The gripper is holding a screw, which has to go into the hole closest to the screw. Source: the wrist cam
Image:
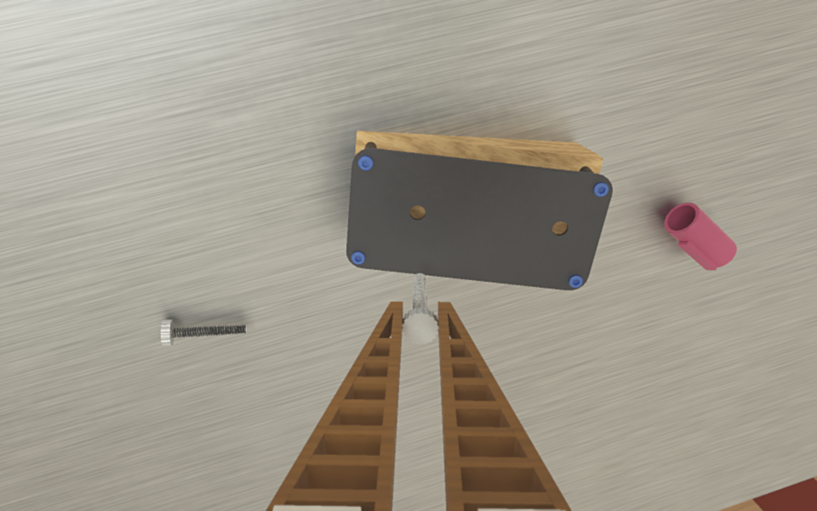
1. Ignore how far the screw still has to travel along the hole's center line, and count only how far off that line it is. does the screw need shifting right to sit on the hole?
no
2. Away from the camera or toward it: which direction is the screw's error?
Away from the camera.
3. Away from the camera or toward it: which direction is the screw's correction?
Toward the camera.
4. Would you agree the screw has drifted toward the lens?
No
